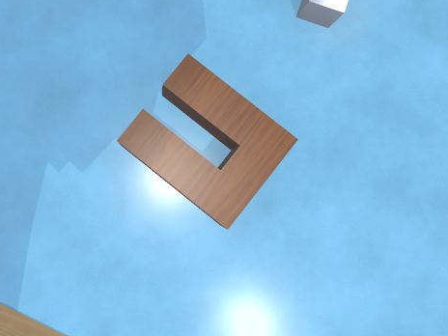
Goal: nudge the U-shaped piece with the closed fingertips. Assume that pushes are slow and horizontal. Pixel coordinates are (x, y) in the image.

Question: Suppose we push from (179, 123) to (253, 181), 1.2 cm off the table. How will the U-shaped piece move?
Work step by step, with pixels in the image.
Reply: In the image, it goes mostly right.
The center of mass is at (208, 145).
The push's line passes through the center of mass.
Pushing right, through the center of mass, slides it with almost no turn.
Answer: It slides along with almost no turn.
